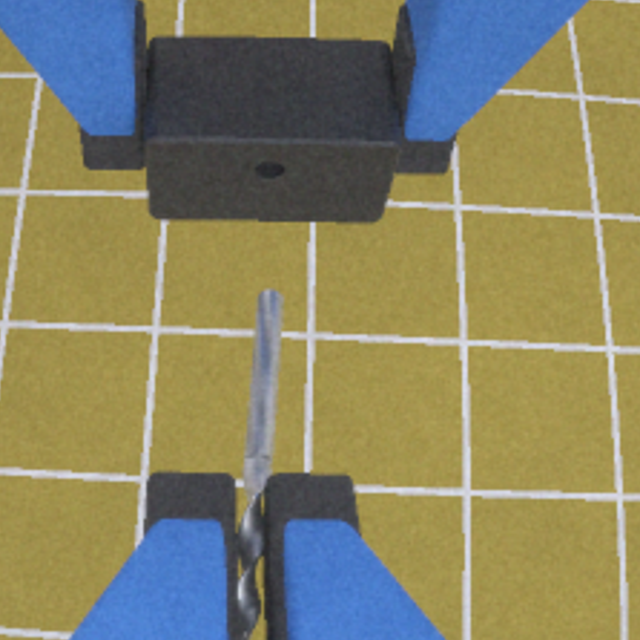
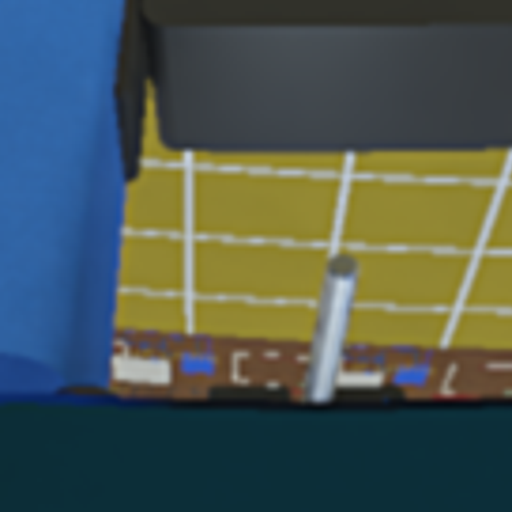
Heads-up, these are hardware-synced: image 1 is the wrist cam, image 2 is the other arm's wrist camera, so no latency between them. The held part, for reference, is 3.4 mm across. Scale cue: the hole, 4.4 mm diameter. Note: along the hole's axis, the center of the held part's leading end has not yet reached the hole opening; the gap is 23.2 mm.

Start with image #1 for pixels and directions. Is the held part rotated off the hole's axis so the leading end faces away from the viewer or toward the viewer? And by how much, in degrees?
Away, 10°

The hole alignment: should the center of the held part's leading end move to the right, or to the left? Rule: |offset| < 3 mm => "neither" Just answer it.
neither

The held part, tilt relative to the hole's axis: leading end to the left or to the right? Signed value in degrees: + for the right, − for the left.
4

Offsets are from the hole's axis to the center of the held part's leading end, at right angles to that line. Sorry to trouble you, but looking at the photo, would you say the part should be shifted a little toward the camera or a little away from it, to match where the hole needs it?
away

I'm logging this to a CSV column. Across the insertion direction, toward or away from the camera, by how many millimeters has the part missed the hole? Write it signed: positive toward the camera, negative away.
6.1
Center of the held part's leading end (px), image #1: (270, 296)
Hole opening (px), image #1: (269, 171)
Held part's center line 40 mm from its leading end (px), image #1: (247, 585)
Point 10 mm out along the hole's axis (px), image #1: (271, 231)
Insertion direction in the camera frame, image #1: [0.03, -0.92, 0.40]
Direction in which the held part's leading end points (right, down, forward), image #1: [0.12, -0.83, 0.55]
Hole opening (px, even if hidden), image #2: (359, 84)
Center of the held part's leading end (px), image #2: (343, 264)
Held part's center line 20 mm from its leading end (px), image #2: (321, 373)
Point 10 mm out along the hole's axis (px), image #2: (355, 144)
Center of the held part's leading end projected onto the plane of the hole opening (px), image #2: (352, 141)
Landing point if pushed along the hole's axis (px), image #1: (266, 147)

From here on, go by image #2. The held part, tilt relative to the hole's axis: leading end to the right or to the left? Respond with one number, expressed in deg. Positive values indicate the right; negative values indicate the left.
4

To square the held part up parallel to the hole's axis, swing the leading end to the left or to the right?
Left
